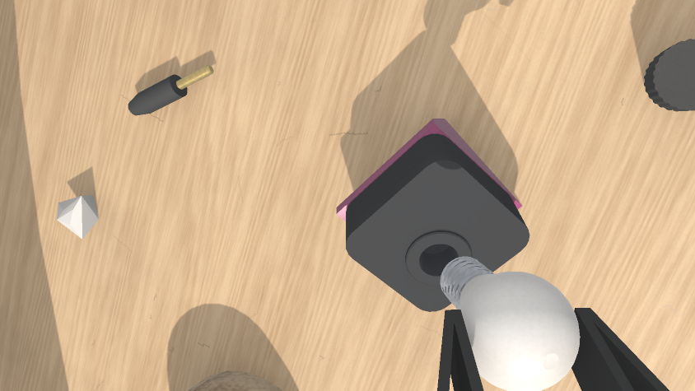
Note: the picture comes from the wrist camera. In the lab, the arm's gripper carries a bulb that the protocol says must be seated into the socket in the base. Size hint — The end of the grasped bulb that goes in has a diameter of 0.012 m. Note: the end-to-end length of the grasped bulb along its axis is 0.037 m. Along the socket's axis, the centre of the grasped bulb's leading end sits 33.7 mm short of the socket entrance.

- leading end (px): (461, 278)
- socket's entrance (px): (439, 260)
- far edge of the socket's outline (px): (443, 275)
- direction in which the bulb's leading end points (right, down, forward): [-0.23, -0.20, 0.95]
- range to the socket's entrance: 17.3 cm
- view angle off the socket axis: 39 deg
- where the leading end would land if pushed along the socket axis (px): (440, 205)
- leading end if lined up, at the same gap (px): (458, 339)
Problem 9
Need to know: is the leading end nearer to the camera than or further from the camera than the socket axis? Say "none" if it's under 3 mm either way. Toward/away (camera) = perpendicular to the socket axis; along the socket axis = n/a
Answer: nearer
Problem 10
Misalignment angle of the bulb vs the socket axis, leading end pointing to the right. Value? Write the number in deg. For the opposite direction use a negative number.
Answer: -17
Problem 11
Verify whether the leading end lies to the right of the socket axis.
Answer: yes
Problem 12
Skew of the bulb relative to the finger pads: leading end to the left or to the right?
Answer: left
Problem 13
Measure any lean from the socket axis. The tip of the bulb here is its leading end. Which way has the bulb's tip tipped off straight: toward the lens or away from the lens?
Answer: Away from the lens, by 12°.
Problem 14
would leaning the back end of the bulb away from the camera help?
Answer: yes
